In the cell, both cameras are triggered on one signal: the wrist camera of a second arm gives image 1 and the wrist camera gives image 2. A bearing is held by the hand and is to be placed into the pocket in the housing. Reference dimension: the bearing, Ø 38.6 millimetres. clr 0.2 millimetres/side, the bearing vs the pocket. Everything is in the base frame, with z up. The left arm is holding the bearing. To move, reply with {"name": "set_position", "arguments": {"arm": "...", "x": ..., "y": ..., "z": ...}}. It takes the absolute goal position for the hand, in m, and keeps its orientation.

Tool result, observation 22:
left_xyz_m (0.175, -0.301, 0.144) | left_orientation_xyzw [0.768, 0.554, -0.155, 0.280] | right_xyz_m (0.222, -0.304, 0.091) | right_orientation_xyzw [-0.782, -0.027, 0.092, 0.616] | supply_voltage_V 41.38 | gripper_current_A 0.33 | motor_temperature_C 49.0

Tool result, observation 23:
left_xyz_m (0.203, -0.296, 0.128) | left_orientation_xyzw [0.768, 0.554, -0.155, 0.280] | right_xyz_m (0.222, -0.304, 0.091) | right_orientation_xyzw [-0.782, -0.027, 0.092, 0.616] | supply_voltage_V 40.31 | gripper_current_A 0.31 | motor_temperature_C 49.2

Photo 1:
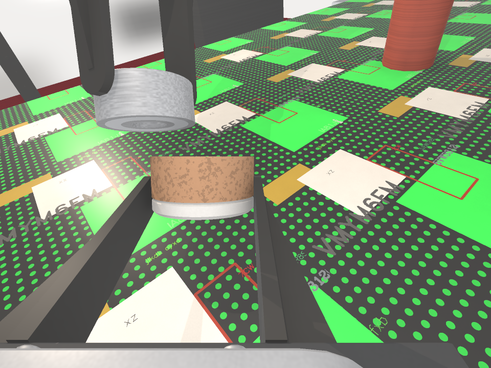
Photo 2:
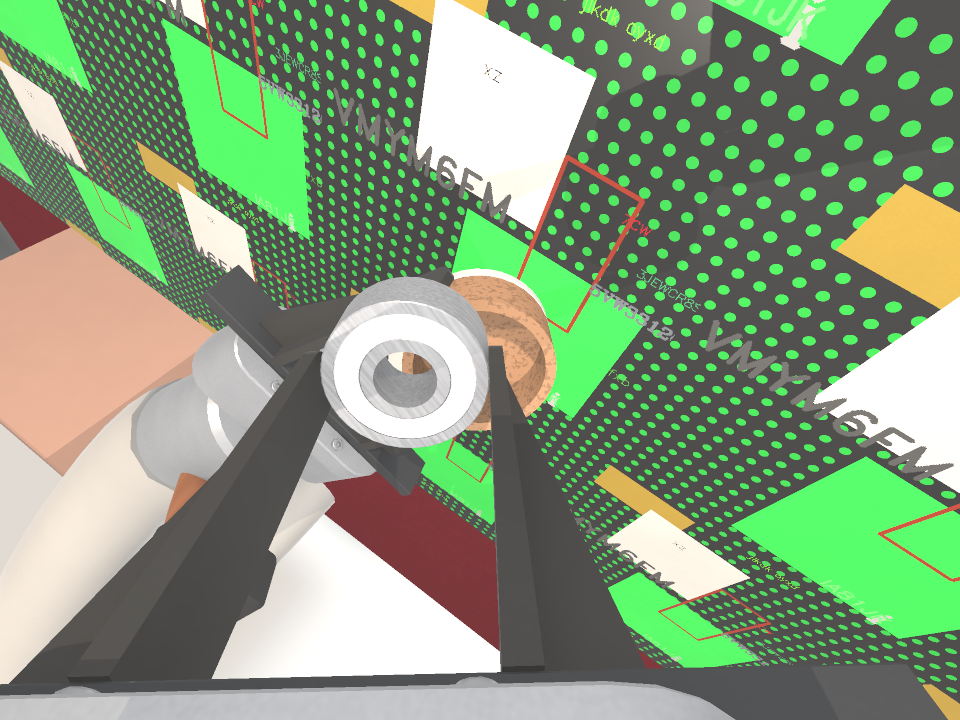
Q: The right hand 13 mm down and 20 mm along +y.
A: {"name": "set_position", "arguments": {"arm": "right", "x": 0.222, "y": -0.284, "z": 0.078}}
